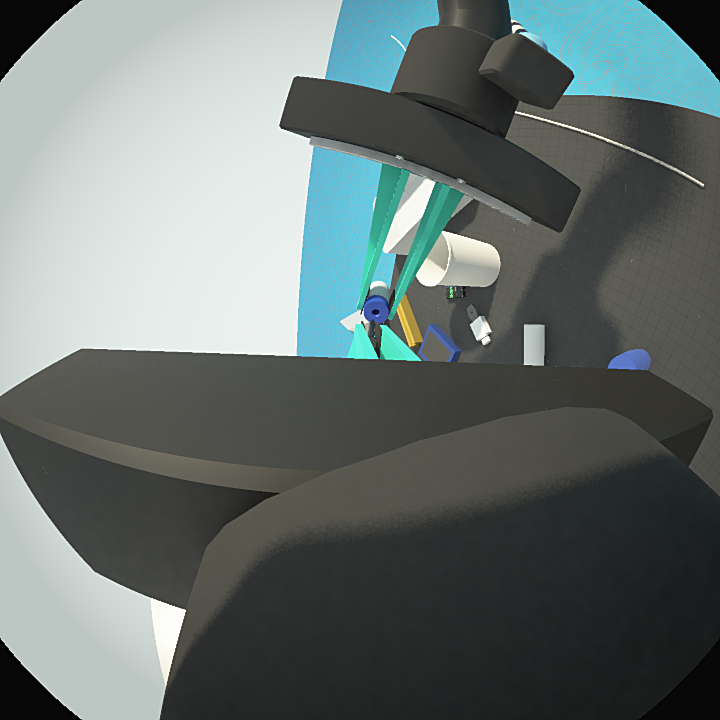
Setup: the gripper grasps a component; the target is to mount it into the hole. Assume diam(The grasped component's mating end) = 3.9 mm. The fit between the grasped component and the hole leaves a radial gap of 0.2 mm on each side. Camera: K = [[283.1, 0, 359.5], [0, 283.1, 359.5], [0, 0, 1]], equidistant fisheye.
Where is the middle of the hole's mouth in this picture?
(375, 312)

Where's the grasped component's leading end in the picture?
(373, 319)

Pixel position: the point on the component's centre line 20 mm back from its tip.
(370, 336)

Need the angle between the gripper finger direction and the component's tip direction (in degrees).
19°

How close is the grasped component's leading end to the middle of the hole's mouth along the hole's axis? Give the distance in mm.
9.2 mm

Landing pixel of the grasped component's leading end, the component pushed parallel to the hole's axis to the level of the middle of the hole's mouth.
(373, 312)
